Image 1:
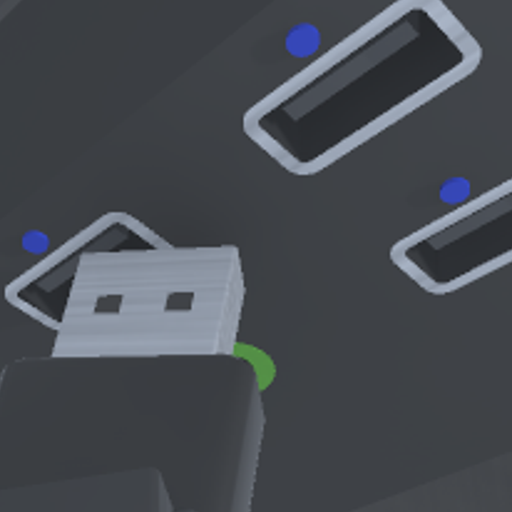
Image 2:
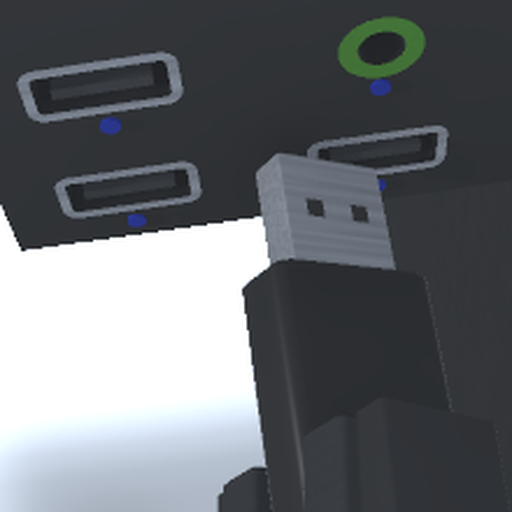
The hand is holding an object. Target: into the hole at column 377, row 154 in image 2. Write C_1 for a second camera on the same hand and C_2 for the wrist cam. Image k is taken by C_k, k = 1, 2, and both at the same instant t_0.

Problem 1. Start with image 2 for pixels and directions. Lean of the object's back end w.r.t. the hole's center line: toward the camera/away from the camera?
Away

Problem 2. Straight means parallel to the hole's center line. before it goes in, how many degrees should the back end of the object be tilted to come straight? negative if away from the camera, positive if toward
+9°

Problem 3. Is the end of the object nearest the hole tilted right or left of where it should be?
right

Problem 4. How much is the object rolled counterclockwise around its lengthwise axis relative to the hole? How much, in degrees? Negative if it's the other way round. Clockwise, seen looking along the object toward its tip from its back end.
-33

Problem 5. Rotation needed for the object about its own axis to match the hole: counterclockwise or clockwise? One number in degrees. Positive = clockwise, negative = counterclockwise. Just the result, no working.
-33
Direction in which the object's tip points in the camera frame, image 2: [-0.13, -0.89, 0.44]
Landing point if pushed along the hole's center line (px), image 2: (312, 152)

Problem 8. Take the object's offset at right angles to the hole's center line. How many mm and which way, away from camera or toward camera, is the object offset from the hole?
2.8 mm toward the camera.

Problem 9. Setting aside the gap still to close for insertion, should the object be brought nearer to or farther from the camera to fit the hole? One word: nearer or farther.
farther
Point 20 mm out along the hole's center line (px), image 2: (417, 323)
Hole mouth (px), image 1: (87, 275)

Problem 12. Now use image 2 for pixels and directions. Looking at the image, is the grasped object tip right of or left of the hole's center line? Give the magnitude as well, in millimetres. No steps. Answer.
Left, 6.4 mm

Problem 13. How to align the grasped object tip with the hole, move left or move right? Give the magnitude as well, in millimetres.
Right, 6.4 mm
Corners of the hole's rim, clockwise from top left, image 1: (13, 294), (118, 219), (167, 255), (61, 324)
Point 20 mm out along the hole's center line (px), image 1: (61, 496)
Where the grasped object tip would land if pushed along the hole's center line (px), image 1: (165, 248)
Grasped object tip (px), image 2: (316, 169)
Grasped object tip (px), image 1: (163, 271)

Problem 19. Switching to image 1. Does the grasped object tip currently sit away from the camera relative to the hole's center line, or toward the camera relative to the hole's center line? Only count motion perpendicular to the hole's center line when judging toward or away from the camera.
Toward
